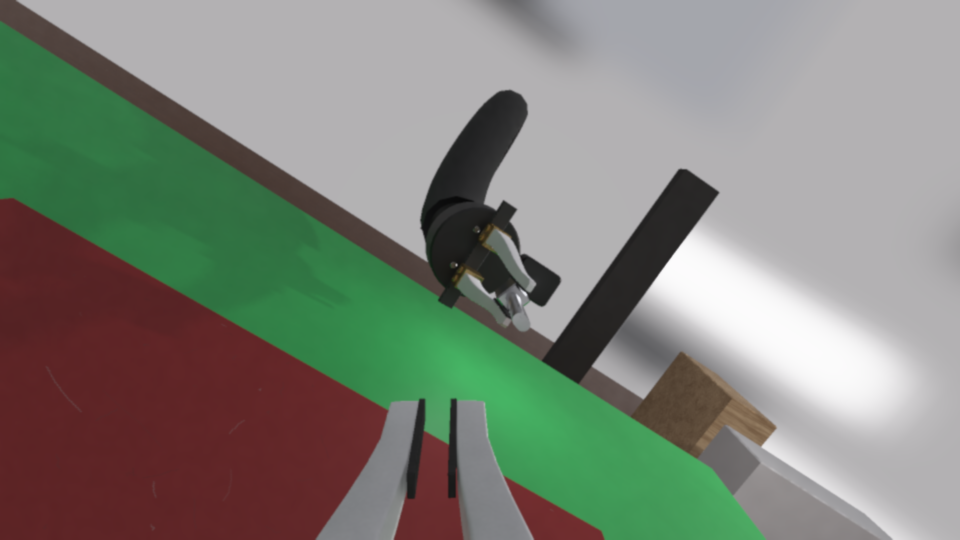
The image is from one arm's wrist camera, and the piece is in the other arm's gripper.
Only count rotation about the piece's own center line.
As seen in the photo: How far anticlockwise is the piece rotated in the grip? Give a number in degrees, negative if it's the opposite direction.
-19
